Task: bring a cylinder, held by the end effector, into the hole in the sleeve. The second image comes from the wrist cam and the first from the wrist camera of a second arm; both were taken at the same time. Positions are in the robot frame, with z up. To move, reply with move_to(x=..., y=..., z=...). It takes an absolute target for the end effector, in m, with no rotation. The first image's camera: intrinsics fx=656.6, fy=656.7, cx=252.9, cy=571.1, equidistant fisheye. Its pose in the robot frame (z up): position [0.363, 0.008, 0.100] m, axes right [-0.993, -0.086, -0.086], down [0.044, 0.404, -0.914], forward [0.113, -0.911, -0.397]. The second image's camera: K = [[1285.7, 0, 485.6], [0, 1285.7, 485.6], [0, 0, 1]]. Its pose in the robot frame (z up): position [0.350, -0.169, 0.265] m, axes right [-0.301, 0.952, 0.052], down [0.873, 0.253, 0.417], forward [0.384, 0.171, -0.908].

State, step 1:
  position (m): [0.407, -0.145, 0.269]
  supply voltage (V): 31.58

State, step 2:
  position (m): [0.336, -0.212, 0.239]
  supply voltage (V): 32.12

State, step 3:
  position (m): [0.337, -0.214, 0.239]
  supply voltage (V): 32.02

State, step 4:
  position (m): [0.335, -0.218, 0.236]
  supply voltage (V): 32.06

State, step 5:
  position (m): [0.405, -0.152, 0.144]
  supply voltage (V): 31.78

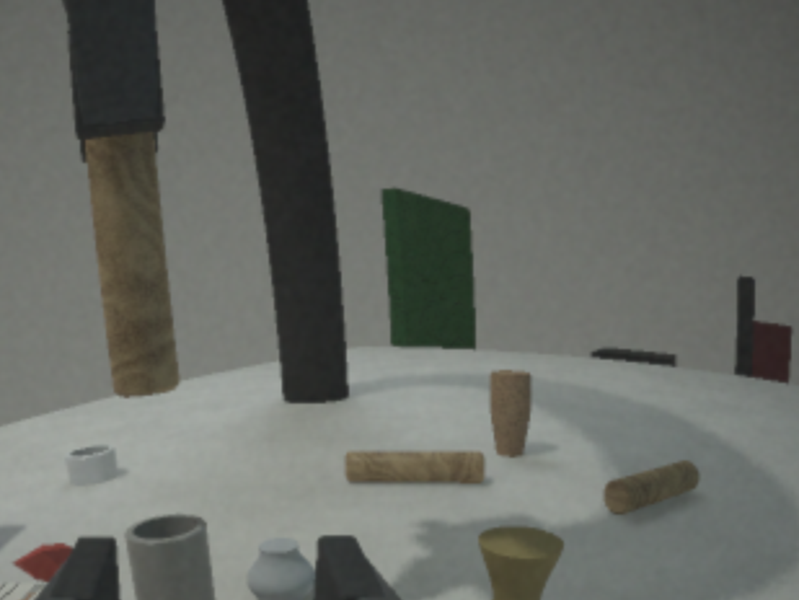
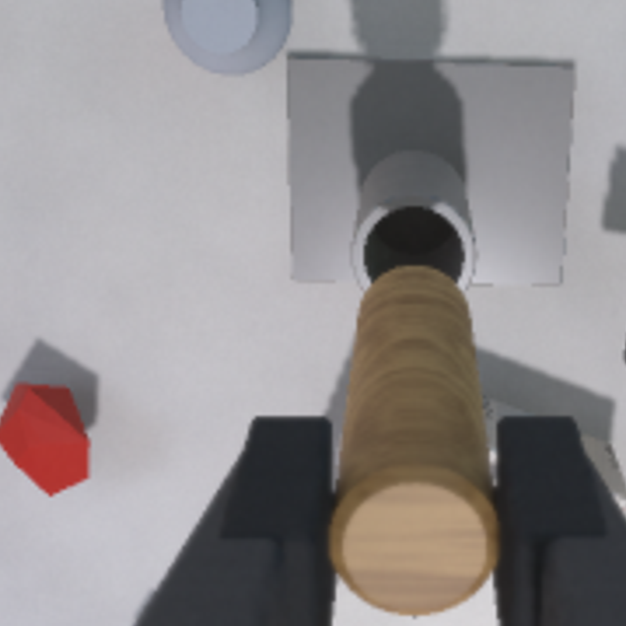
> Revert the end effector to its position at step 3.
move_to(x=0.337, y=-0.214, z=0.239)
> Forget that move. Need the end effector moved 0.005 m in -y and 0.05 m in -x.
move_to(x=0.355, y=-0.157, z=0.144)
